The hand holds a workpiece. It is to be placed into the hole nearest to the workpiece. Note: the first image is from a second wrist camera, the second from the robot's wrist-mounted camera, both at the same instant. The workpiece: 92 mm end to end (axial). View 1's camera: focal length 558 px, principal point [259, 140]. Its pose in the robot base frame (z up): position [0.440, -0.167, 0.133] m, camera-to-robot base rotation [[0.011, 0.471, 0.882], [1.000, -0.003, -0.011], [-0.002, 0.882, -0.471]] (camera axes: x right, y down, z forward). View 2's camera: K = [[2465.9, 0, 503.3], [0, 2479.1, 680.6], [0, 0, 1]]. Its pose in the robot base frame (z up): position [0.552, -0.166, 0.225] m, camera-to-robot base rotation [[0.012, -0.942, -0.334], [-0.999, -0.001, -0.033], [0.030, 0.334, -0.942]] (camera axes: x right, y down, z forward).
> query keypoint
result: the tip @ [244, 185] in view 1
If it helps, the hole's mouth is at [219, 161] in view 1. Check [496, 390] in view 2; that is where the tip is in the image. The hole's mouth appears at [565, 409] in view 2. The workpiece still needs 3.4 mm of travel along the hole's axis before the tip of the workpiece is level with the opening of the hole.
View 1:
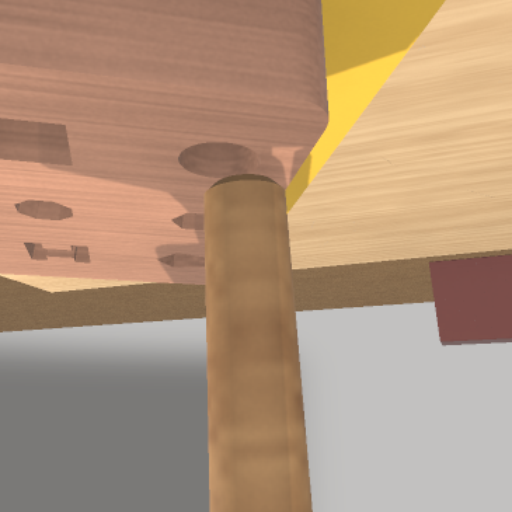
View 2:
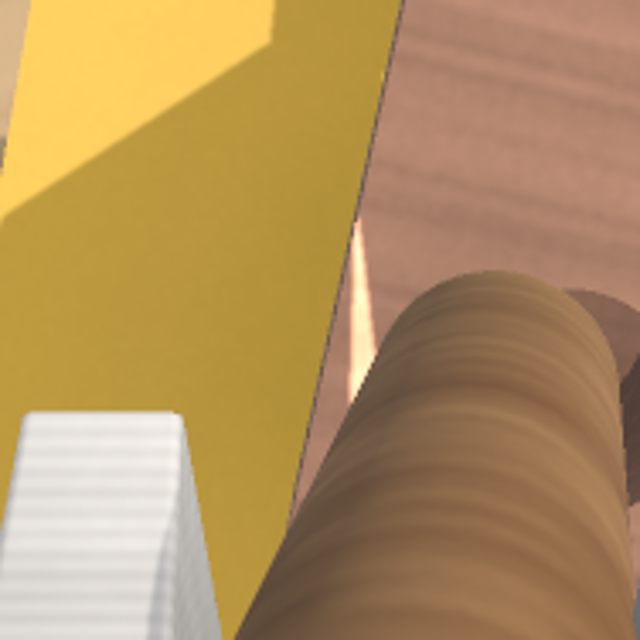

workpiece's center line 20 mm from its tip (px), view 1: [250, 314]
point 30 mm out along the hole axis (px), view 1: [211, 360]
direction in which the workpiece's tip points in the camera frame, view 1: [-0.06, -0.90, 0.43]
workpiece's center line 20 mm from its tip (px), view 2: [480, 468]
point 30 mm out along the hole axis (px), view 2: [603, 571]
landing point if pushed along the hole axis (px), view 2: [494, 376]
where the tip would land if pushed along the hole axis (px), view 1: [244, 166]

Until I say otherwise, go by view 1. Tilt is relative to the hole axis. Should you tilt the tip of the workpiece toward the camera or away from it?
away

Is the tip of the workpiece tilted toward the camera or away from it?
toward

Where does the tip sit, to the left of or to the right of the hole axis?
right

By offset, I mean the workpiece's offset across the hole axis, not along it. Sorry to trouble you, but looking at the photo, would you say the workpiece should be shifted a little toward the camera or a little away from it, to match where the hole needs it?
toward

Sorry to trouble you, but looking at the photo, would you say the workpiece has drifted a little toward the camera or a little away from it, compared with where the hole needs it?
away
